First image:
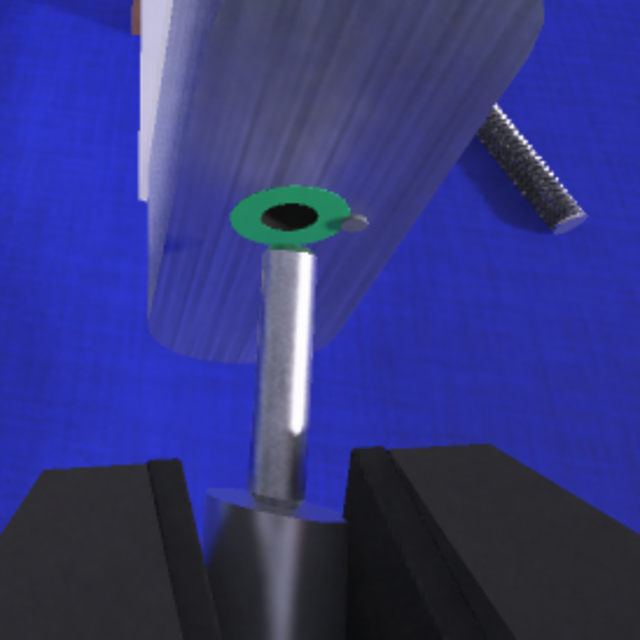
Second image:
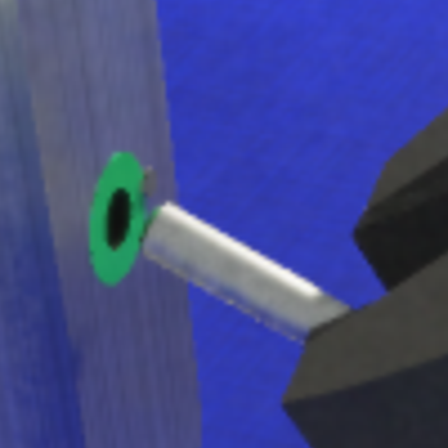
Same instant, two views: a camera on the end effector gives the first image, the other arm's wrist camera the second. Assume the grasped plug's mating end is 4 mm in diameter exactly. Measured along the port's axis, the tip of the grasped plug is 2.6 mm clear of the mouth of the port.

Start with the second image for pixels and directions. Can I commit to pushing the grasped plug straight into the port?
No. Swing the grasped plug's back end 20 degrees toward the top of the picture and 8 degrees nearer to the camera, pivoting on its tip. Then guide it straight in.

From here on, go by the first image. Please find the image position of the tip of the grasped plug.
[290, 247]

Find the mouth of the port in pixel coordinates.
[289, 217]

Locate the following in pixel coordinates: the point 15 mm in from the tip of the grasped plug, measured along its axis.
[278, 457]

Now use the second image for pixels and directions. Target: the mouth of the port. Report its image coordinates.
[117, 218]

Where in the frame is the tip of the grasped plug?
[149, 225]

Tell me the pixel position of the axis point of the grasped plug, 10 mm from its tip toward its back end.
[269, 293]

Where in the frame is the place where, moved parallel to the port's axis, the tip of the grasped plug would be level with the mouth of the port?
[116, 220]

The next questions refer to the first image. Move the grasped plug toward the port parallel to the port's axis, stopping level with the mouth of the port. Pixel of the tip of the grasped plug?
[286, 216]
